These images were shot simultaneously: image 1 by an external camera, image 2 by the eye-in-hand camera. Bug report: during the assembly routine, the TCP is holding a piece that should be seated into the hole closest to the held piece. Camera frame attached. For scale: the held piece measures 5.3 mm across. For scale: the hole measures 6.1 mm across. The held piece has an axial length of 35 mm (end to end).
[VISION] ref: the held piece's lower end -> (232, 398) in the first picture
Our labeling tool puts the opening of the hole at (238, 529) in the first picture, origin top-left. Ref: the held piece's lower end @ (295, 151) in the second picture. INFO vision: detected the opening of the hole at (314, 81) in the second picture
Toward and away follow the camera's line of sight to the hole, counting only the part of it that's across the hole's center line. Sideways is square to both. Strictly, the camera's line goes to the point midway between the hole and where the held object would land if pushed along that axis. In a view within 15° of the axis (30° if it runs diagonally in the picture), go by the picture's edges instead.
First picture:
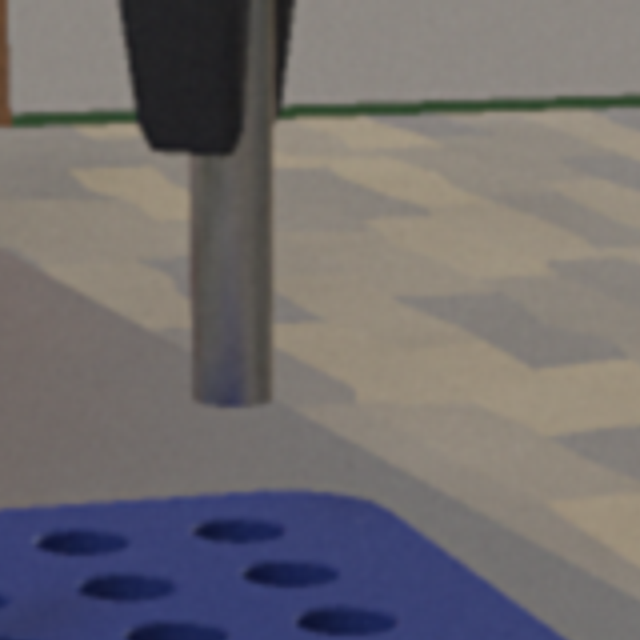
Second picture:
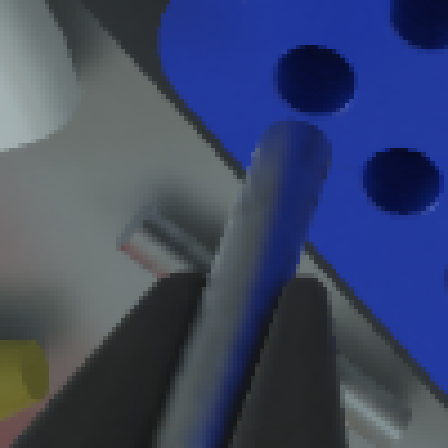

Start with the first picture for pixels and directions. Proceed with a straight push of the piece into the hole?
Yes. It's lined up and straight, so slide it straight in.
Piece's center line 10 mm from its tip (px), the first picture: (231, 243)
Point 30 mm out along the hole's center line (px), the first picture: (236, 63)
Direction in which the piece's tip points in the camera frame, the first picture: [-0.04, 0.92, 0.38]
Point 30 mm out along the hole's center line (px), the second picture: (228, 333)
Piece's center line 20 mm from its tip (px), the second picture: (235, 325)
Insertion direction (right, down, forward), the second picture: [0.01, -0.48, 0.88]
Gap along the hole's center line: 8.8 mm
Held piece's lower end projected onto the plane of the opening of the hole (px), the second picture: (317, 85)
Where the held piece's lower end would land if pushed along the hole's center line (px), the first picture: (233, 530)
